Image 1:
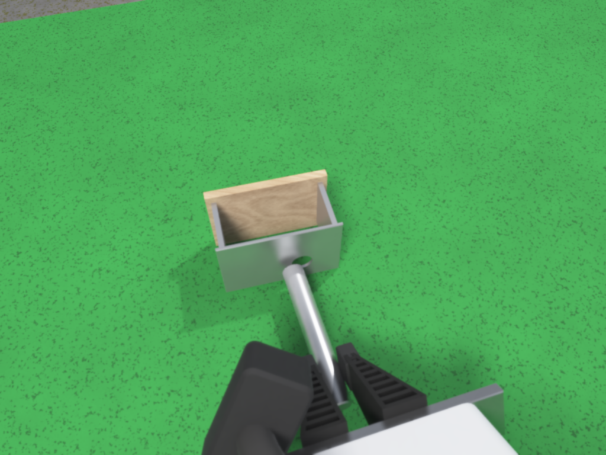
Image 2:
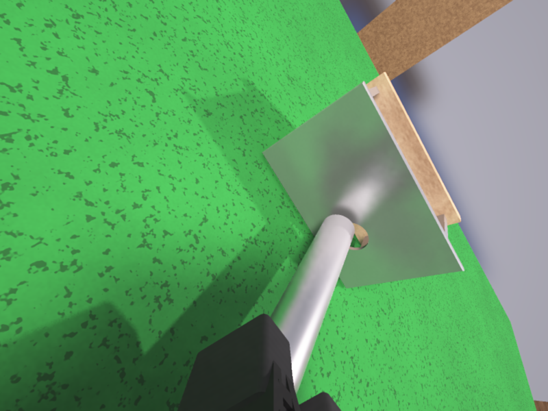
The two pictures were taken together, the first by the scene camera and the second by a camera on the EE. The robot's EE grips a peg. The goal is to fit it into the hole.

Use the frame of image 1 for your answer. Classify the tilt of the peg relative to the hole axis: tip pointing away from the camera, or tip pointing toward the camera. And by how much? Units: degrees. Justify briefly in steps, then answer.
If it were straight, the peg would be seen about 59° from end-on
It's seen about 59° from end-on
Its back end leans 59 - 59 = 0°
=> 0°
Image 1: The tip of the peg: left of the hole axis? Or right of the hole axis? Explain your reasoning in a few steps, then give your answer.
Tip at (292, 269), hole at (302, 262)
Gap along the axis ≈ 2.7 mm
Pushed straight in, it lands at (291, 265)
Its miss has a component of 11.4 px left
Scale that way ≈ 1.7 px/mm
Offset = 11.4 / 1.7 = 6.7 mm
=> Left
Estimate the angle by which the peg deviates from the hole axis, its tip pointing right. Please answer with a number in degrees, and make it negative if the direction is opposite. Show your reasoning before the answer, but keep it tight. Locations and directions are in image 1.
Tip at (292, 269)
50 mm back along its center line: (319, 346)
If it were straight, that would be at (314, 348)
The difference has a component of 5.6 px right
At about 1.89 px/mm, that's 5.6 / 1.89 = 3.0 mm
Its back end leans asin(3.0 / 50) = 3° that way, so its tip points left
=> -3
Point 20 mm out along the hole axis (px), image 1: (310, 291)
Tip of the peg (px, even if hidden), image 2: (338, 227)
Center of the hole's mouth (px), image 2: (352, 236)
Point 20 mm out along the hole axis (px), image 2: (337, 267)
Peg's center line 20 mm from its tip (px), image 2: (323, 260)
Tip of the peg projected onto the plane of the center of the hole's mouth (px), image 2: (340, 223)
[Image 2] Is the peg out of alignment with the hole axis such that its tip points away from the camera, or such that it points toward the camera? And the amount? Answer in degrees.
1° toward
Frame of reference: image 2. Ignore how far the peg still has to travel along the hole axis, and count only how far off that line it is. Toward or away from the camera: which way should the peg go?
Away from the camera
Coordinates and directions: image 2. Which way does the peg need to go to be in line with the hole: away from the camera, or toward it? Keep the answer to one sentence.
It needs to go away from the camera.
